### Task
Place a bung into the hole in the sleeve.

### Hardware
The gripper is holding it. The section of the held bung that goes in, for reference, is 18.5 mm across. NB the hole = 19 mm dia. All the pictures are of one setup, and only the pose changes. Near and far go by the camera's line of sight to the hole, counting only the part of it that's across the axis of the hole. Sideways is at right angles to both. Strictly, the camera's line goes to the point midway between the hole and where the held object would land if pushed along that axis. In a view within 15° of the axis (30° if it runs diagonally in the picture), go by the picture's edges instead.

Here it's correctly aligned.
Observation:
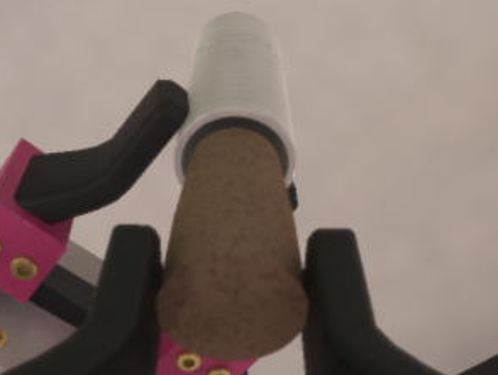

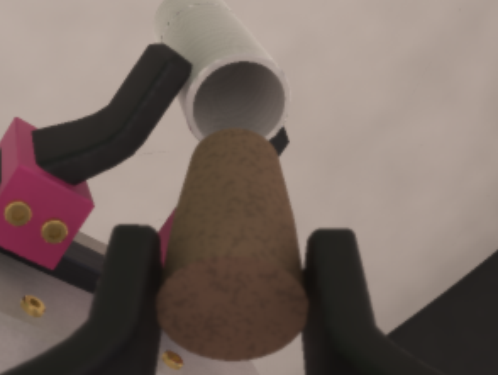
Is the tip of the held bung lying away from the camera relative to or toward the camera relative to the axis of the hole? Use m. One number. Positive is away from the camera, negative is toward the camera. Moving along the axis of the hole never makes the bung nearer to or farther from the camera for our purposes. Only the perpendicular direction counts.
0.0007
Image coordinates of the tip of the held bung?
[234, 167]

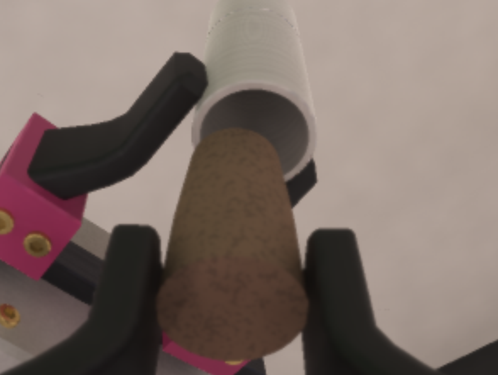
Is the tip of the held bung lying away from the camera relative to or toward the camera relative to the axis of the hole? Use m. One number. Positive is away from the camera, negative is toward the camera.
0.0050
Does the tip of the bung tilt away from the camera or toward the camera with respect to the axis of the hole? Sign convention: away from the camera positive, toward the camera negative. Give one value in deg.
2
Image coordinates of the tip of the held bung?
[234, 167]
